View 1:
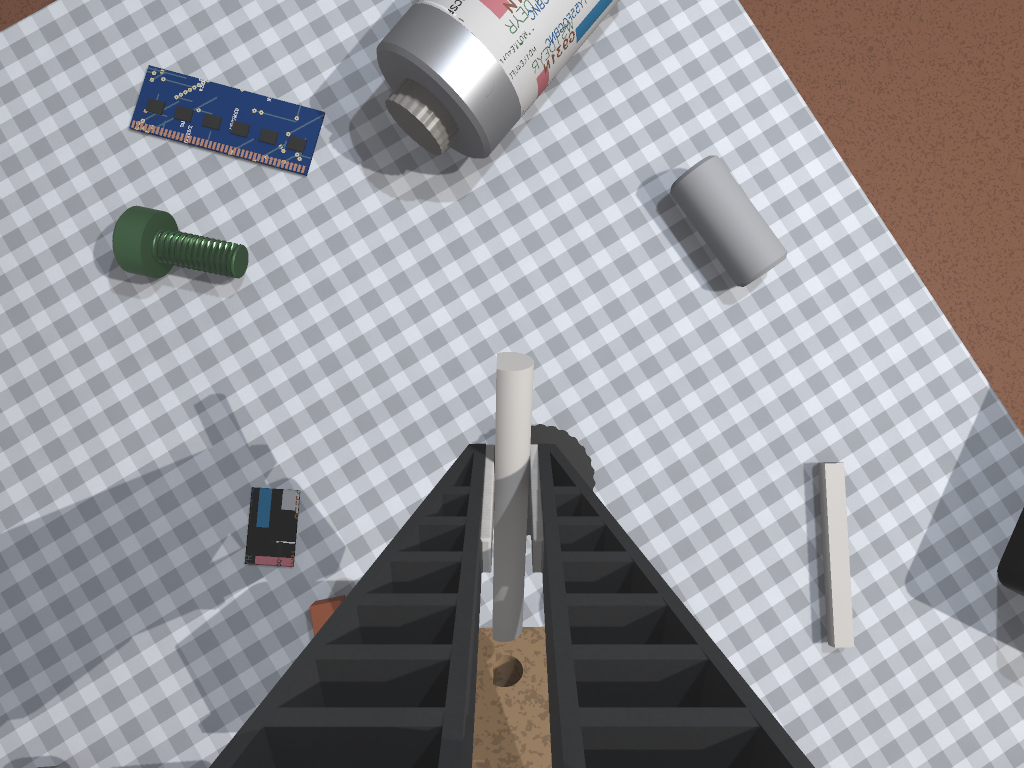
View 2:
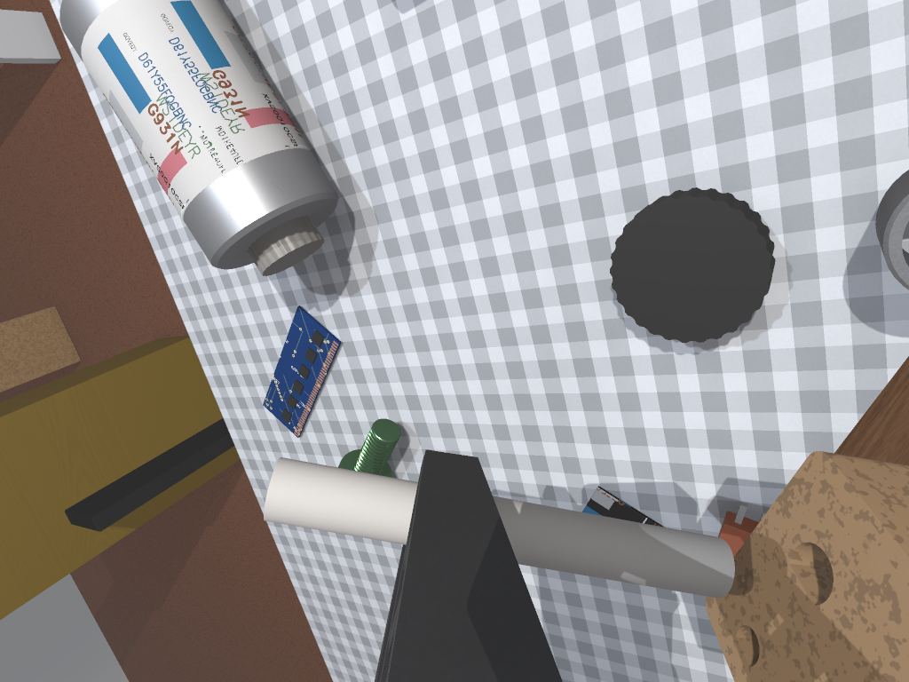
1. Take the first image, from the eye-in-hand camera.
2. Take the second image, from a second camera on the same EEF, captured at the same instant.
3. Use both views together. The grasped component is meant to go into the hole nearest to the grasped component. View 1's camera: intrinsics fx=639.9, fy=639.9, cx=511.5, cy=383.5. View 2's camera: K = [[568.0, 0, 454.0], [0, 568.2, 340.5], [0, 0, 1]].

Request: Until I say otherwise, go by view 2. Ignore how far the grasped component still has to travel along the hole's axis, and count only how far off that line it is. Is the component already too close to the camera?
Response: Yes
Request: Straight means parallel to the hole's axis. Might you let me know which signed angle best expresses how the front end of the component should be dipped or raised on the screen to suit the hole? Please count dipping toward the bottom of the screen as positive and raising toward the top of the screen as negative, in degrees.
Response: -2.1°
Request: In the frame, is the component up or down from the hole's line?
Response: It's down from the line in the frame.
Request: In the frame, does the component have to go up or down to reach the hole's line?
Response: It has to go up in the frame.
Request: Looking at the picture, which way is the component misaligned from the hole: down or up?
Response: Down
